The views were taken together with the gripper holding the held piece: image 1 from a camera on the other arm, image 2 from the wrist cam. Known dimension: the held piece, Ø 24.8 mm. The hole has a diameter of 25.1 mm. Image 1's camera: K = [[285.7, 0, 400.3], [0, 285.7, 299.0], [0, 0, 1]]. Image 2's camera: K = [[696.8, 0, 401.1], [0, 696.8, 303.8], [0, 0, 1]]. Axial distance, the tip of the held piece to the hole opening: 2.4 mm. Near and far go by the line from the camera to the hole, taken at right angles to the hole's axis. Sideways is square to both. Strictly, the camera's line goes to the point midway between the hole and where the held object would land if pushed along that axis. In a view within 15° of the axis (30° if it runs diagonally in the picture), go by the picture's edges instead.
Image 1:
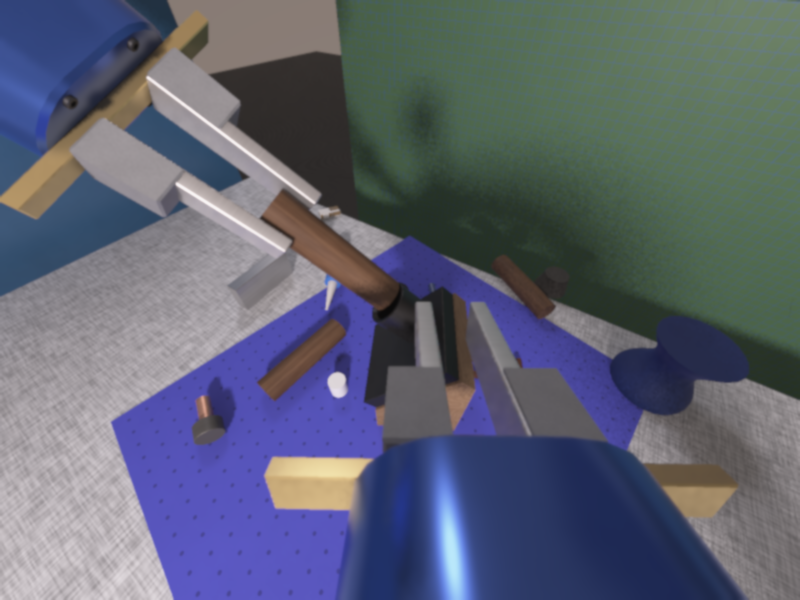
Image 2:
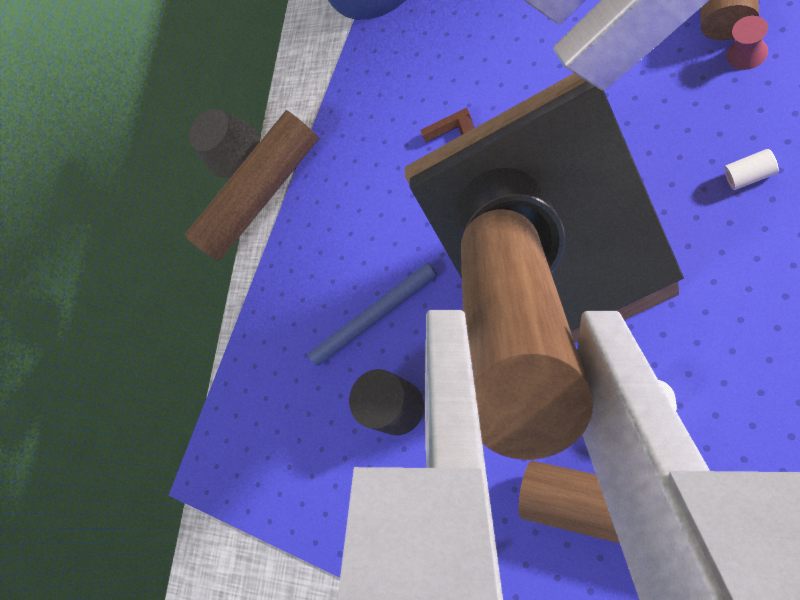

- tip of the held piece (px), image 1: x=386, y=295
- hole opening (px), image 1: x=386, y=302
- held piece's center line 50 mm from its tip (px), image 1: x=329, y=252
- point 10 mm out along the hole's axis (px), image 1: x=376, y=295
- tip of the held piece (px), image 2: x=500, y=247
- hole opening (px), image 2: x=513, y=244
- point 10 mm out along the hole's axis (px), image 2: x=517, y=255
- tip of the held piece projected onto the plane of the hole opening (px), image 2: x=499, y=244
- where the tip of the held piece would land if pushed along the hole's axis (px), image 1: x=389, y=296
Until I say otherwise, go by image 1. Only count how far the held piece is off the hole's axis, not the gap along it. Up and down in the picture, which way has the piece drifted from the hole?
Up
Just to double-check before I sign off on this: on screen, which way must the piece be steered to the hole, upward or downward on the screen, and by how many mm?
Downward, 4 mm
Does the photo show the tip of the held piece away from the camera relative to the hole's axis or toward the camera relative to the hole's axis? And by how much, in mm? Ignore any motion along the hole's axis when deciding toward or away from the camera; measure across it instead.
away, 1 mm
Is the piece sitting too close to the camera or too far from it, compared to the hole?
Too far
